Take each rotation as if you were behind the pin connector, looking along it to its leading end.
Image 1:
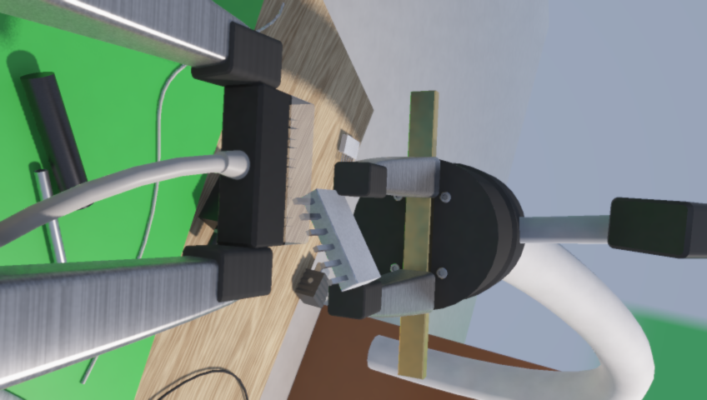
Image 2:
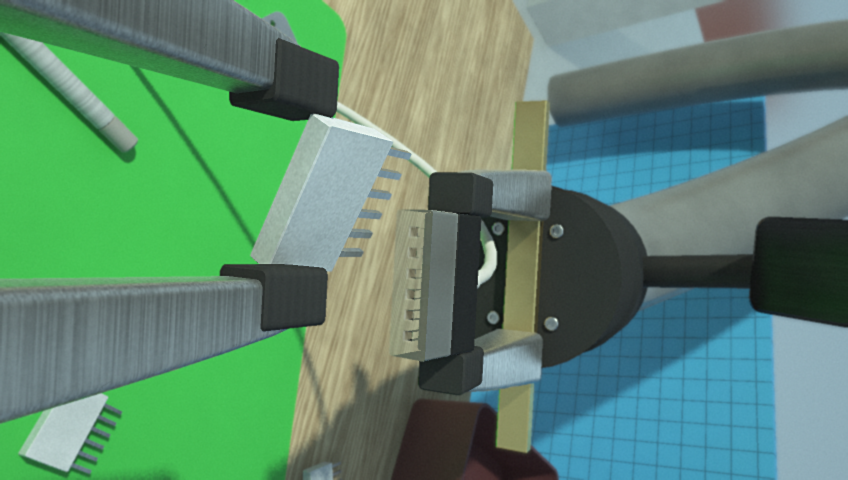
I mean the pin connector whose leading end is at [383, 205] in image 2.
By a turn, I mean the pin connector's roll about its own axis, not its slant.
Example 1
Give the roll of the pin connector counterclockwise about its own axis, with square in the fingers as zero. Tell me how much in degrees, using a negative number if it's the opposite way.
-29
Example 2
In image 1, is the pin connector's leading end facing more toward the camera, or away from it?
toward
